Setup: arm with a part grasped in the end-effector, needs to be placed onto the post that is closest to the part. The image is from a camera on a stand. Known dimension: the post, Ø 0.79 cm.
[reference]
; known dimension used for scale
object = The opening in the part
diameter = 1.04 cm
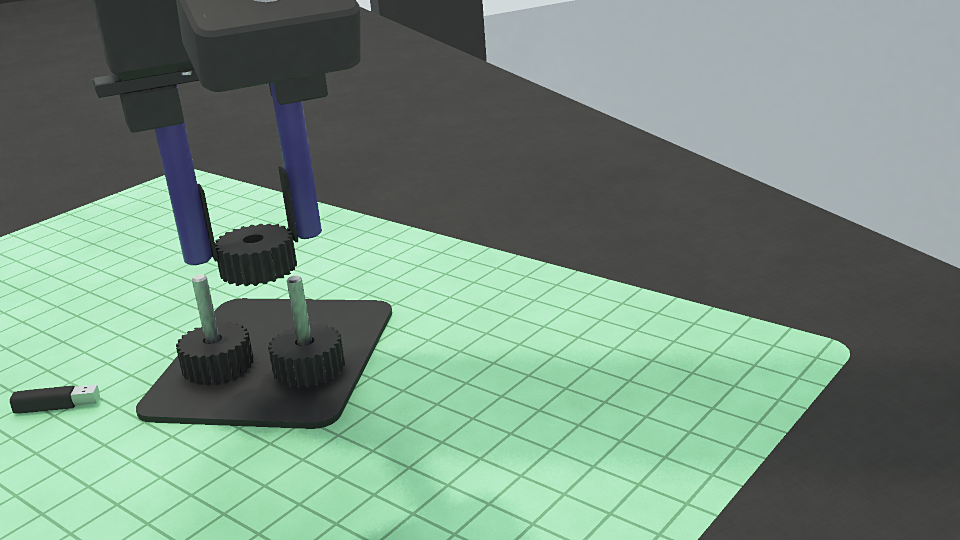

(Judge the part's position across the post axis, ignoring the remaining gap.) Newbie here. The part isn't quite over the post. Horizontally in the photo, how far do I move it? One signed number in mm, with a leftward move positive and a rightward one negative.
-16.4 mm
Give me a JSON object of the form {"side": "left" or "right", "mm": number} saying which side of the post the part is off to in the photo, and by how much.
{"side": "left", "mm": 16.4}
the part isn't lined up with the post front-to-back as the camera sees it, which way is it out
forward, toward the camera
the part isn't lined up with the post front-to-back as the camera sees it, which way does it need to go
back, away from the camera
